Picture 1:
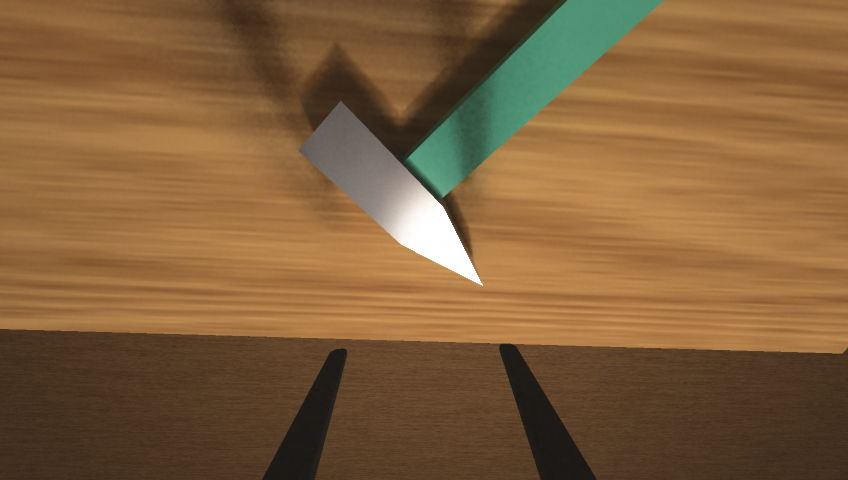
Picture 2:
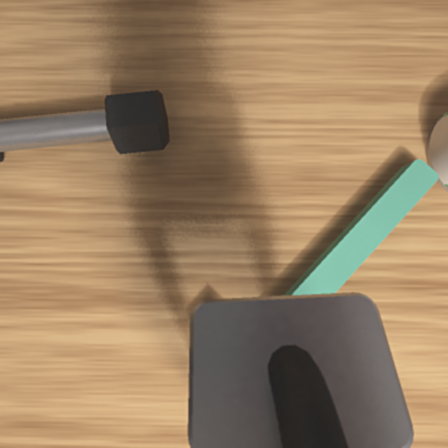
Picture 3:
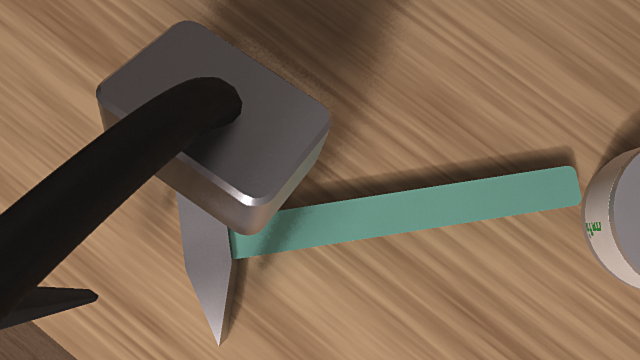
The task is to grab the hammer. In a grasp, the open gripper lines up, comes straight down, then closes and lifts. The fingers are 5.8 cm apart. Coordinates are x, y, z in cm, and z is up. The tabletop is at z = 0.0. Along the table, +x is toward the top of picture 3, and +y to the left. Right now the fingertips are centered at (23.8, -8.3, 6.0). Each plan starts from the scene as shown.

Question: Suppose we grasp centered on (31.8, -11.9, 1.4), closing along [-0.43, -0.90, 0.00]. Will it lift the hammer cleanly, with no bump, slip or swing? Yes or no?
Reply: No

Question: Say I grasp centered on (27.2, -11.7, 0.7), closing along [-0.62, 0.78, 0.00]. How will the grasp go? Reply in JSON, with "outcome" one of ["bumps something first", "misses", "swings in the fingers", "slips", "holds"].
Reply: {"outcome": "bumps something first"}

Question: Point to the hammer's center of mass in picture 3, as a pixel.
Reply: (232, 233)
